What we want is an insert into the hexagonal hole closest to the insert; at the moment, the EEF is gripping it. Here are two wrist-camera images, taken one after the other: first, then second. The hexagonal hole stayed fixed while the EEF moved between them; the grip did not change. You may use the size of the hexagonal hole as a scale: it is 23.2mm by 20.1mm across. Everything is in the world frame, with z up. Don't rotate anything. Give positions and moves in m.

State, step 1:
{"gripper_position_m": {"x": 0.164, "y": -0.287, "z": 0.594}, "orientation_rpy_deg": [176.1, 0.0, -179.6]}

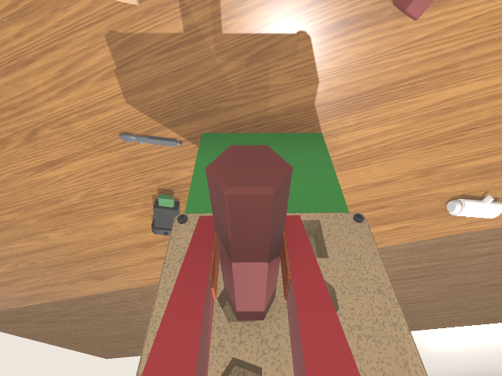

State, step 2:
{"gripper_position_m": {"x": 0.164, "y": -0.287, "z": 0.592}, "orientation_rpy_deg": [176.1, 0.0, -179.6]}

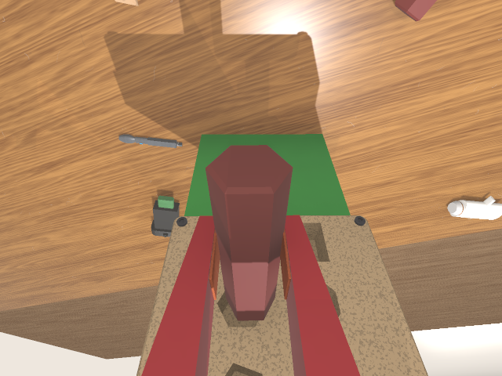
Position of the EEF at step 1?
{"x": 0.164, "y": -0.287, "z": 0.594}
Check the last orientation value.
[176.1, 0.0, -179.6]
